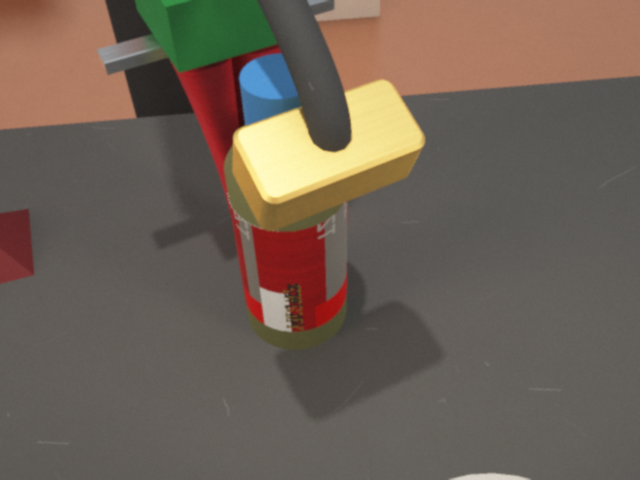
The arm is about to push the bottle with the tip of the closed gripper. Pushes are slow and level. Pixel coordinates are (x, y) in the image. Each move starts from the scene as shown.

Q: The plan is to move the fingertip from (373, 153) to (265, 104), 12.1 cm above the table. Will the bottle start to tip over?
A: Yes

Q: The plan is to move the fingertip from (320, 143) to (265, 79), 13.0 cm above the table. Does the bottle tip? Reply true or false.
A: true
